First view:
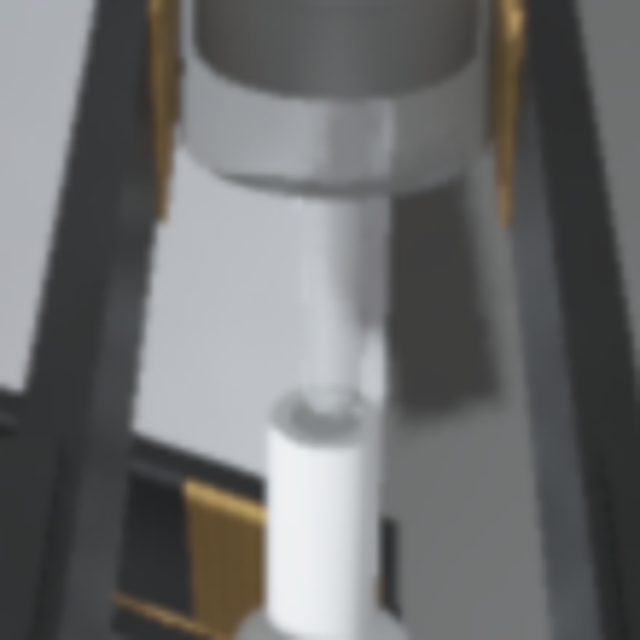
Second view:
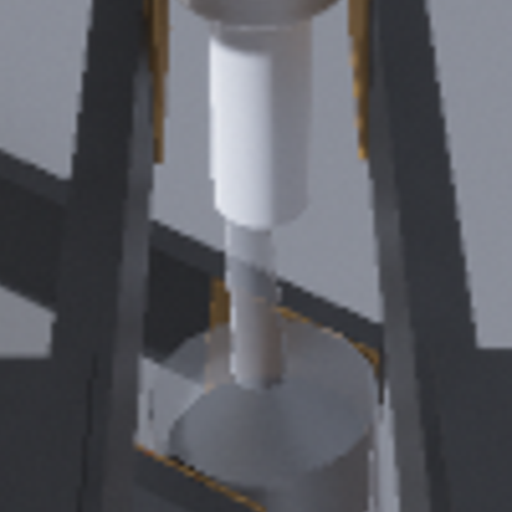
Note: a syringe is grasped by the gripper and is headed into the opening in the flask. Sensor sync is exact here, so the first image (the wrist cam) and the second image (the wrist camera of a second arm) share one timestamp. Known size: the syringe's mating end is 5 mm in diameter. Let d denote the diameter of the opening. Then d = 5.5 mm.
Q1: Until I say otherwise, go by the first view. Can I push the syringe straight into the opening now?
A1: No. Tilt the syringe's back end 4 degrees toward the camera, pivoting on its tip. Move the syringe 0.6 mm left and 2.0 mm away from the camera. Then guide it straight in.
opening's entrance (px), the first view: (325, 417)
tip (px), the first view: (333, 400)
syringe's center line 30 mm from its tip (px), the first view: (335, 33)
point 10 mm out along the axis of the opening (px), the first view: (327, 307)
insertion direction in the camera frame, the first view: [-0.01, 0.89, 0.45]
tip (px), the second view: (246, 210)
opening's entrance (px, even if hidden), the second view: (262, 195)
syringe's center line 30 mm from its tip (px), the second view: (267, 451)
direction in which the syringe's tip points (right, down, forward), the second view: [-0.06, -0.85, -0.53]
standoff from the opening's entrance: 3.0 mm
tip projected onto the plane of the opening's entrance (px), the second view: (246, 184)
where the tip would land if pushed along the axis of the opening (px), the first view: (333, 433)
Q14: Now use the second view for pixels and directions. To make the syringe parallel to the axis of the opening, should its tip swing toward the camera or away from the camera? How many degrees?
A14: toward, 2 degrees
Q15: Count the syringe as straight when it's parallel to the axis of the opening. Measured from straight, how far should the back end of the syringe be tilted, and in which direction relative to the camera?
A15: 2°, away from the camera
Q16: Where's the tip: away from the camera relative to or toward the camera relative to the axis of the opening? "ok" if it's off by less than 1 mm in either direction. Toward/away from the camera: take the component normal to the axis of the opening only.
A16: away
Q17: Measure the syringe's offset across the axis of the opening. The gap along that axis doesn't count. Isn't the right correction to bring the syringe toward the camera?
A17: Yes
